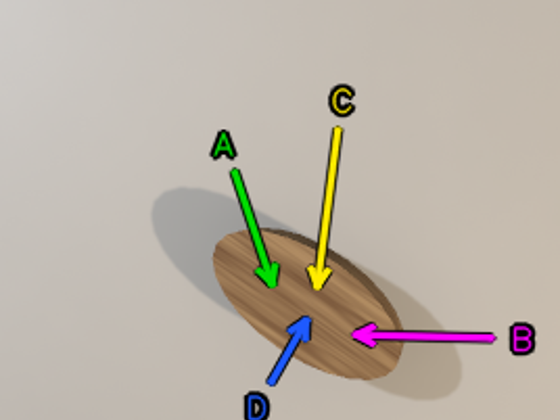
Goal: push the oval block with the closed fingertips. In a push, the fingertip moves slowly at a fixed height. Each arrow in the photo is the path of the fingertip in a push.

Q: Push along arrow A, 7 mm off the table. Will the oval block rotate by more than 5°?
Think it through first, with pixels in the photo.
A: The push goes from (234, 172) to (272, 284).
In the photo, it goes mostly down.
The center of mass is at (314, 303).
The push's line passes left of the center of mass.
Pushing down, left of the center of mass, turns it counterclockwise.
Answer: Yes.
